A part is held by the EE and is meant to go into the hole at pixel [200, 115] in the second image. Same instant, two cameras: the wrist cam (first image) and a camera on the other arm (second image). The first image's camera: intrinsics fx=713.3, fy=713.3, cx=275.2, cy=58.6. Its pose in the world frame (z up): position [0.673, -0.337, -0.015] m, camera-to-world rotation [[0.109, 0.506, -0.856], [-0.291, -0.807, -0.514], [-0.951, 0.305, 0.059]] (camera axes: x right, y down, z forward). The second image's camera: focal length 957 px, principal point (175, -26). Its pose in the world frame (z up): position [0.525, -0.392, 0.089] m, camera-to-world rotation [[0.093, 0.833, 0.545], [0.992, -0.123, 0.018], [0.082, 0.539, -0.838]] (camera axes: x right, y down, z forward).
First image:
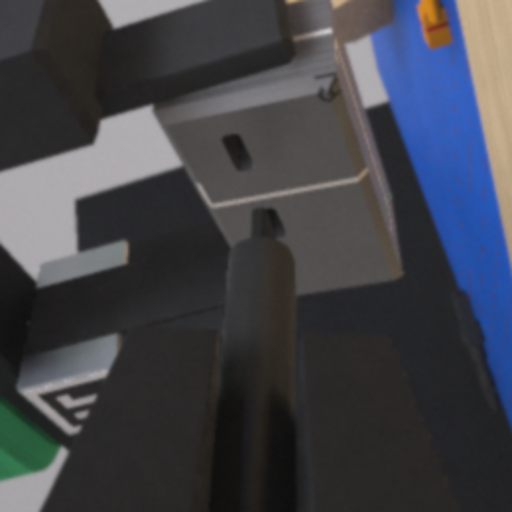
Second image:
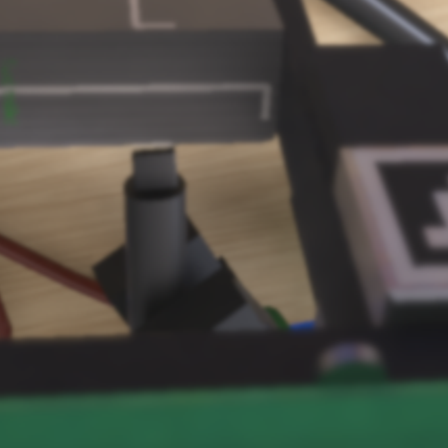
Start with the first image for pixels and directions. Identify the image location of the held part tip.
(264, 222)

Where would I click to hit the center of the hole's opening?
(238, 153)

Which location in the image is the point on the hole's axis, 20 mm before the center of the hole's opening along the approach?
(228, 307)

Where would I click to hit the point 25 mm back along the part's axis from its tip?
(255, 448)

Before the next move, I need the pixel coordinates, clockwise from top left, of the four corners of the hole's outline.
(219, 136), (238, 132), (256, 168), (237, 172)

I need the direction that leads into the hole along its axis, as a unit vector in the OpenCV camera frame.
[0.01, -0.65, 0.76]

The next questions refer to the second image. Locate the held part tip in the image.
(153, 151)

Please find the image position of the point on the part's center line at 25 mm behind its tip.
(157, 302)

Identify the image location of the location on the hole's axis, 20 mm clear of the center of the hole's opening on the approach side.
(195, 244)

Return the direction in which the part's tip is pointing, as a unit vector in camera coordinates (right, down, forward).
[-0.01, -0.92, -0.40]

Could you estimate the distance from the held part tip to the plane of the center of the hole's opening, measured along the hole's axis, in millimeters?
6.2 mm

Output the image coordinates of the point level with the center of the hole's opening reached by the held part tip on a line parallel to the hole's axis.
(154, 110)

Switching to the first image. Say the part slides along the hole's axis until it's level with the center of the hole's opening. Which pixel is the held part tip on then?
(265, 181)

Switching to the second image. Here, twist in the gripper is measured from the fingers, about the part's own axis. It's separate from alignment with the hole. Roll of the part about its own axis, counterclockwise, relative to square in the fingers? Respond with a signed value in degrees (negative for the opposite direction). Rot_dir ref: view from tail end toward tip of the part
16

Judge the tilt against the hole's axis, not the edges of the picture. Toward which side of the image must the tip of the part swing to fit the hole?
Right

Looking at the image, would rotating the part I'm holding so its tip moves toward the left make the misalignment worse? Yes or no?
Yes

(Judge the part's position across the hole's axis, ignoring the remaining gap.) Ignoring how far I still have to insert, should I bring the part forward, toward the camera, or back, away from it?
I should bring it forward.

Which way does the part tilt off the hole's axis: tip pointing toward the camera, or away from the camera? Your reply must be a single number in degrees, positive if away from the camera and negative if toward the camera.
0

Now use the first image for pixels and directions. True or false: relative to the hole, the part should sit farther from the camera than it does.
False

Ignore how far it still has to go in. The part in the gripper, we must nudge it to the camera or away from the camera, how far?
To the camera, 4.9 mm.
